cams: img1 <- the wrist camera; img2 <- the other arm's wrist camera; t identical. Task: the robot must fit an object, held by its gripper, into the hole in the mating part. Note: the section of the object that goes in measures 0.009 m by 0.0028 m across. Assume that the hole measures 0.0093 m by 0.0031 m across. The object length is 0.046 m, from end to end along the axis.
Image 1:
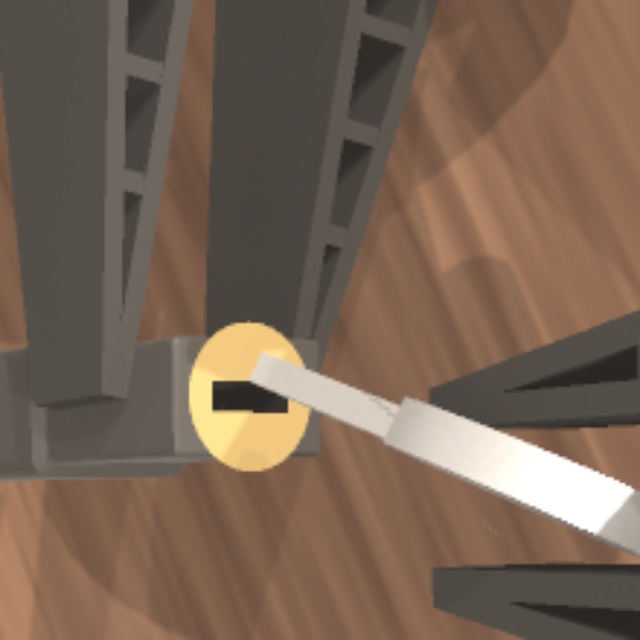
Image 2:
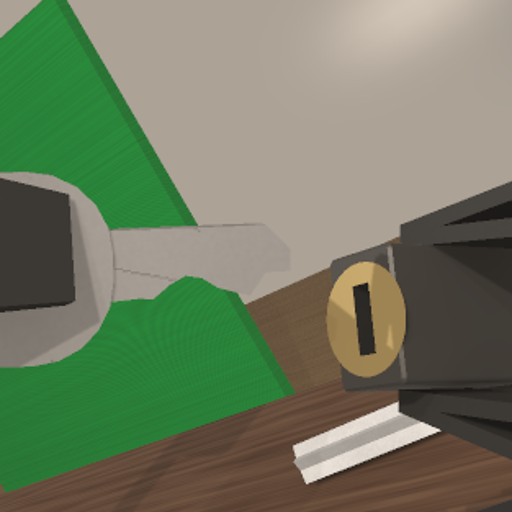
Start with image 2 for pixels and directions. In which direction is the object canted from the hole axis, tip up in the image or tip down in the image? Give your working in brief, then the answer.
Tip at [286, 258]
20 mm back along its center line: [128, 265]
If it were straight, that would be at [145, 254]
The difference has a component of 9.9 px down in the image
At about 8.25 px/mm, that's 9.9 / 8.25 = 1.2 mm
Its back end leans asin(1.2 / 20) = 3° that way, so its tip points up in the image
Answer: up
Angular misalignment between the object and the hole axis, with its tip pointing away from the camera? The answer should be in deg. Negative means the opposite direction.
-19
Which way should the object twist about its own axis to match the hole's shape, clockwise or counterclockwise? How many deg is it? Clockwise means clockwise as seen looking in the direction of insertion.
19 degrees counterclockwise
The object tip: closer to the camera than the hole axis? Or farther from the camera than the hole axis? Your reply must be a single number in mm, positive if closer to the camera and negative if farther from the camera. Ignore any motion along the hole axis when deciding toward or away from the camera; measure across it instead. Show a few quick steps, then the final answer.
Image 2: tip at [286, 258], hole at [364, 319]
Image 1: tip at [270, 373], hole at [250, 396]
Let g be the gap along the axis, d the offset away from image 2's camera, and s the offset downward in image 2
s ≈ -7.6 mm
In image 2 it looks 9.2 mm out along the axis: 0.76 g + 0.65 d + 0.02 s = 9.2
In image 1 it looks -1.9 mm across the axis (down is positive): 0.96 d + 0.28 s = -1.9
Solving: g = 12.1 mm, d = 0.2 mm
Answer: -0.2
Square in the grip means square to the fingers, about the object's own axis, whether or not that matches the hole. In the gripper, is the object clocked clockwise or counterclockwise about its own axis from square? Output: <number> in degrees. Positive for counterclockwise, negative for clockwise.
-19
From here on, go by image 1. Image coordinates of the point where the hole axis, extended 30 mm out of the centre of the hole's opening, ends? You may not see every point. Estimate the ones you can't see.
[481, 373]
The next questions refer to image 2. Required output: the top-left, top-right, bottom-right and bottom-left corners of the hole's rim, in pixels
[352, 286], [368, 282], [376, 353], [360, 356]
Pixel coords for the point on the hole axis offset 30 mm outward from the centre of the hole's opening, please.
[160, 318]
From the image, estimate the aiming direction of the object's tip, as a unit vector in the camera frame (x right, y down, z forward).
[1.00, -0.04, 0.04]
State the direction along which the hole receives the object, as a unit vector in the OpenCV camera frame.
[0.93, 0.01, 0.36]
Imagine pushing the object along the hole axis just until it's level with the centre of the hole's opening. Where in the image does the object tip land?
[364, 261]
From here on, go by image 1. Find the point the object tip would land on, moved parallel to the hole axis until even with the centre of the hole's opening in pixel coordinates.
[188, 383]
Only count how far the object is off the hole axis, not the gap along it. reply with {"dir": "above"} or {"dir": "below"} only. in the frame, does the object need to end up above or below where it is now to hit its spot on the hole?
{"dir": "below"}
